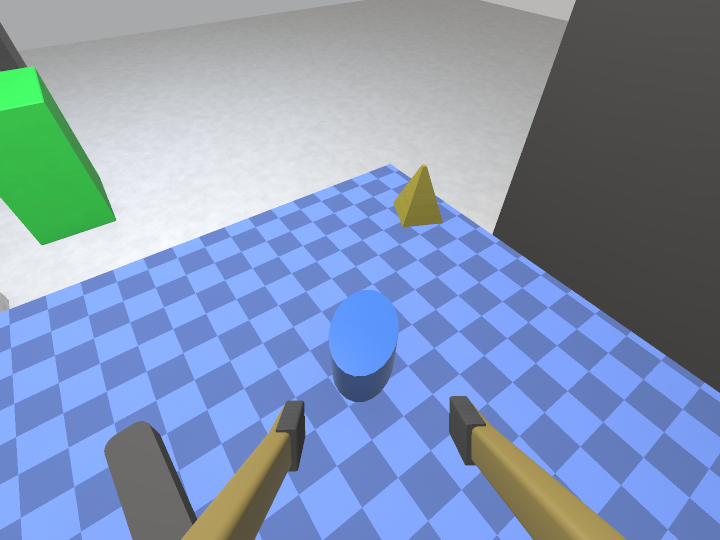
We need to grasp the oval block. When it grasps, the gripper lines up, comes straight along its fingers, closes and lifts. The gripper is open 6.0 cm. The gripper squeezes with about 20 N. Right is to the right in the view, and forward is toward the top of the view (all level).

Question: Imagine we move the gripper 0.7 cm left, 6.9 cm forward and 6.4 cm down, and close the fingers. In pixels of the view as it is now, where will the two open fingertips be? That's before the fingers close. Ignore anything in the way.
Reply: (315, 352) and (404, 350)

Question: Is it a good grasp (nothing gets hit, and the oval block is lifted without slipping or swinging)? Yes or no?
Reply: Yes
